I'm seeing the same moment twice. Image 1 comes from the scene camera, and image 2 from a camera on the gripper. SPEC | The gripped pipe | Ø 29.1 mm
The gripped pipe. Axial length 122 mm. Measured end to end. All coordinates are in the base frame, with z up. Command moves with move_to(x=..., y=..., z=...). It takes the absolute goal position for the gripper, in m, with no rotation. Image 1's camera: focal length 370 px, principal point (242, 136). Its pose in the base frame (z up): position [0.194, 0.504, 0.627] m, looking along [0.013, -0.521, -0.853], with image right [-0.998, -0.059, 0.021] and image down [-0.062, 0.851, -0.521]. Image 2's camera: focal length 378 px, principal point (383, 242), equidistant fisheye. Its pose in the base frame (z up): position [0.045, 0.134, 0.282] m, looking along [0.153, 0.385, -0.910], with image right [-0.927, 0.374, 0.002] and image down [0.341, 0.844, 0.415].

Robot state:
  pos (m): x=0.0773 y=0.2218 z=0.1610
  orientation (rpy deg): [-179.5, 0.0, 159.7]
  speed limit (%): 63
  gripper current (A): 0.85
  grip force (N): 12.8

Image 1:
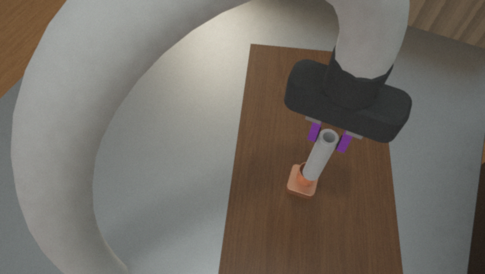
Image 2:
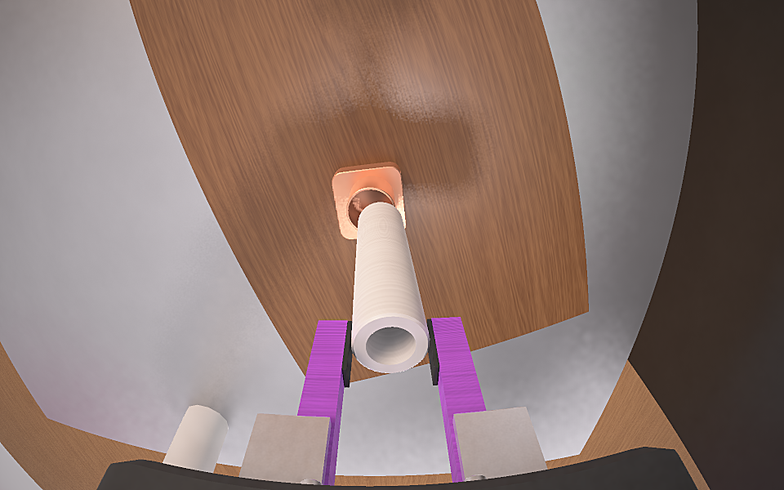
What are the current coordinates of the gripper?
x=0.0773 y=0.2218 z=0.1610
